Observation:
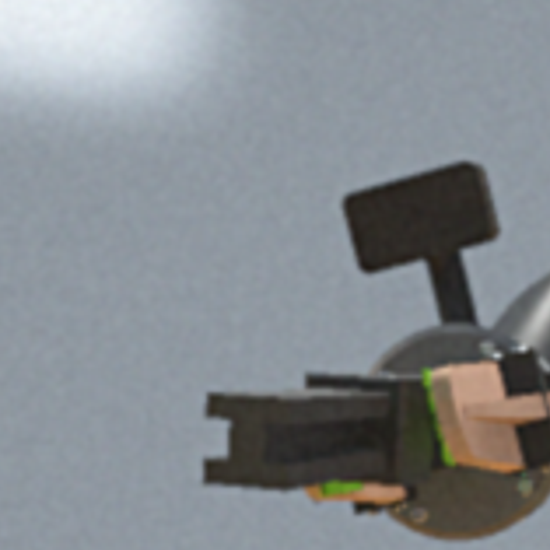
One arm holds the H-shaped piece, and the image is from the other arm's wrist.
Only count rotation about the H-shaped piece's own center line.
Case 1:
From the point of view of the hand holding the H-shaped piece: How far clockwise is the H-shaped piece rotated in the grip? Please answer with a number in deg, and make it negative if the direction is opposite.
-18.6
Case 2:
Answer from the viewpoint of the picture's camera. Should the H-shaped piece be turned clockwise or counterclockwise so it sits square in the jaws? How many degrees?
counterclockwise, 18.6 deg
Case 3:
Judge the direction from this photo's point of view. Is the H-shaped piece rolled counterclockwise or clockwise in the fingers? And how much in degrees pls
clockwise, 18.6 deg
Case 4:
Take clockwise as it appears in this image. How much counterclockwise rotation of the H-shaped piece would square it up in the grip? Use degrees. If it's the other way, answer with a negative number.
+18.6
